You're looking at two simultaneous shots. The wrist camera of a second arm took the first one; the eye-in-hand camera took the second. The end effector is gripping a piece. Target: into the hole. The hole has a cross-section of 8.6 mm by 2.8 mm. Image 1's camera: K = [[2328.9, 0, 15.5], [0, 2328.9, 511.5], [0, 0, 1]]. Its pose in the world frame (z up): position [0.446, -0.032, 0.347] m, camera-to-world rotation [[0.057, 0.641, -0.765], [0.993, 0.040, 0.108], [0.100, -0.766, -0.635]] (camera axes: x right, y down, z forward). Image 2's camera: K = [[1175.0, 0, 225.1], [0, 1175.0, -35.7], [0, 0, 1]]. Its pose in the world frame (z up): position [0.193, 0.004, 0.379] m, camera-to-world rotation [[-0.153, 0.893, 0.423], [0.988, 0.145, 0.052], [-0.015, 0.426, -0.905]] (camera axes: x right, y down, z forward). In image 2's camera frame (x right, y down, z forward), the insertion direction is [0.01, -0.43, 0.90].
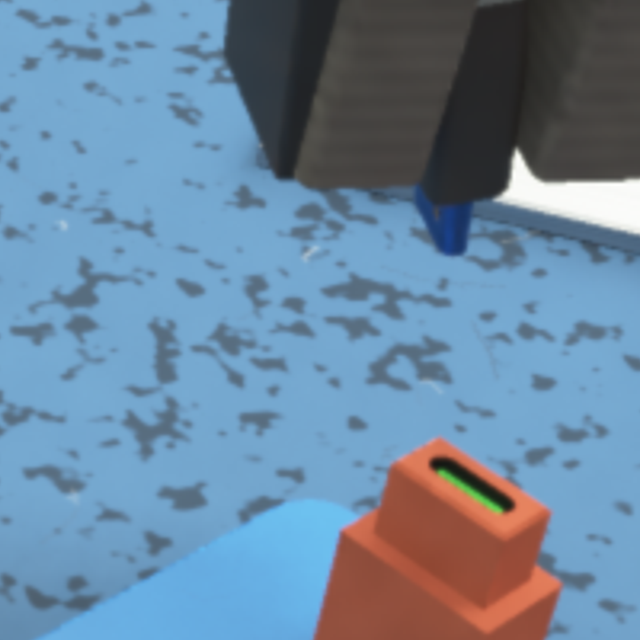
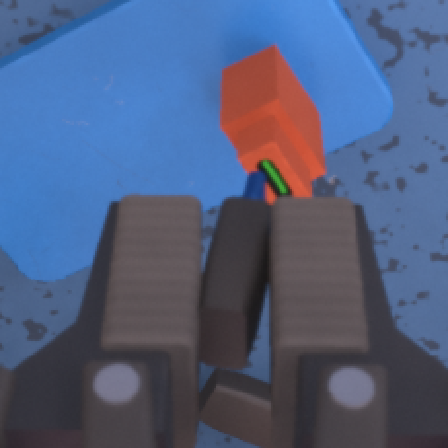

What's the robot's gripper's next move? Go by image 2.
Tilt the piece's tail end 10° right and 6° toward the camera, pivoting on its tip. Turn it 31° counterclockwise, as seen from its tail end. Shift the piece 2.6 mm right and 11.1 mm away from the camera. Then slide it straight in.
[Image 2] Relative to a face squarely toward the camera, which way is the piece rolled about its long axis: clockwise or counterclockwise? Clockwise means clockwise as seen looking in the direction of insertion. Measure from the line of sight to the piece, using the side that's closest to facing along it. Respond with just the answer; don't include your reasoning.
Counterclockwise
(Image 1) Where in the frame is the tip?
(440, 225)
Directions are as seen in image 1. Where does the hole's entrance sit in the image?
(471, 484)
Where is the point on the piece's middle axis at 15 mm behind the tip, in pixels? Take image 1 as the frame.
(457, 76)
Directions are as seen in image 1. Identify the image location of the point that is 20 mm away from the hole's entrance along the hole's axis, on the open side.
(529, 284)
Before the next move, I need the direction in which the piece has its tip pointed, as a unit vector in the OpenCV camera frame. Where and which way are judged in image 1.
[0.05, 0.67, 0.74]
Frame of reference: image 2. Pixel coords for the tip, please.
(257, 193)
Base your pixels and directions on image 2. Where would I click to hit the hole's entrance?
(274, 180)
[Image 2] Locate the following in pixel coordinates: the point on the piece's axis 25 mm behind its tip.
(222, 337)
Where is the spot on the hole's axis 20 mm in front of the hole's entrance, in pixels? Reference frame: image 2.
(278, 265)
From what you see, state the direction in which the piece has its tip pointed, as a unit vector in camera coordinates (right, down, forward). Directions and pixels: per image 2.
[0.19, -0.52, 0.84]
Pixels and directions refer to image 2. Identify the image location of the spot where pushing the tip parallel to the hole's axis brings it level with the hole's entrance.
(256, 119)
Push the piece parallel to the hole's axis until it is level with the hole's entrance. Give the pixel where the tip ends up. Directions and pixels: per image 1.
(394, 405)
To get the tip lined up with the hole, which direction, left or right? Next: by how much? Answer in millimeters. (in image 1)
Right, 8.0 mm
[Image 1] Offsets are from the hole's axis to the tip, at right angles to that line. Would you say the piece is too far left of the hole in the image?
Yes
